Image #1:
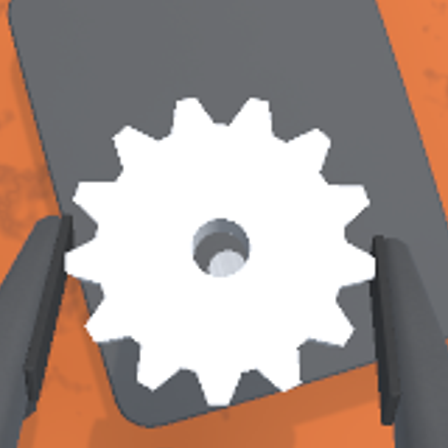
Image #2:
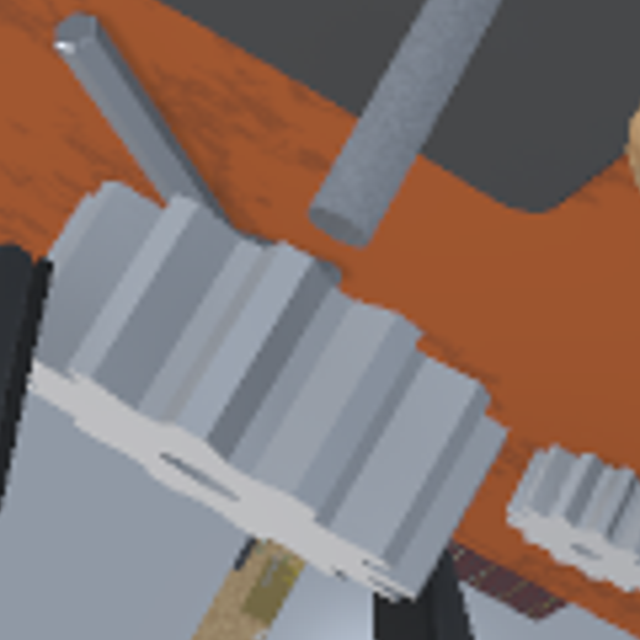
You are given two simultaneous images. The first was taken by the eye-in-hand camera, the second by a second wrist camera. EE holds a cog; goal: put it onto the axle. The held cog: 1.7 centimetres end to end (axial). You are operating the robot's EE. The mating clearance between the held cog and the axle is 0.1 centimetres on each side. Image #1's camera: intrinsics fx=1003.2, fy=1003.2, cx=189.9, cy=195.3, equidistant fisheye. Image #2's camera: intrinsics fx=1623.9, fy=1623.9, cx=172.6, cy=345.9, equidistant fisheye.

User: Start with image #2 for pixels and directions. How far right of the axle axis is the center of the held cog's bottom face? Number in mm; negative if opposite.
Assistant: 1

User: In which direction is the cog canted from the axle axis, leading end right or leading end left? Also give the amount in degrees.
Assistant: right, 1°

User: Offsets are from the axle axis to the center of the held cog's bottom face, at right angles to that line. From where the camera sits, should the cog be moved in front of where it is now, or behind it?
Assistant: in front

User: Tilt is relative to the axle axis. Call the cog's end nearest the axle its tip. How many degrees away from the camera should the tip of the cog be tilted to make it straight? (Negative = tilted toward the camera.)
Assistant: 3°

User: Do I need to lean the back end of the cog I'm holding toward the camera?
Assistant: Yes.
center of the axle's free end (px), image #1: (227, 269)
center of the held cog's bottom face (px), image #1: (220, 258)
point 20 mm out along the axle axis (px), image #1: (229, 267)
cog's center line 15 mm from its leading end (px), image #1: (220, 249)
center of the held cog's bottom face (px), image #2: (293, 320)
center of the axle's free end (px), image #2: (337, 227)
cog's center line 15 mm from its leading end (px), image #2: (212, 456)
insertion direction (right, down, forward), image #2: [0.49, -0.84, 0.23]
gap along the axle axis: 9 mm
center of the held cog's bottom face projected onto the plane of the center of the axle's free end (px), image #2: (340, 237)
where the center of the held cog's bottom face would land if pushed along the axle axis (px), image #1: (220, 259)

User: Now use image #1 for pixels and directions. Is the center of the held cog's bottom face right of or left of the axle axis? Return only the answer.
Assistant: left

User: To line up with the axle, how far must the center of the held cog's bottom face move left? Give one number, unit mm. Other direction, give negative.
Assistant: -1
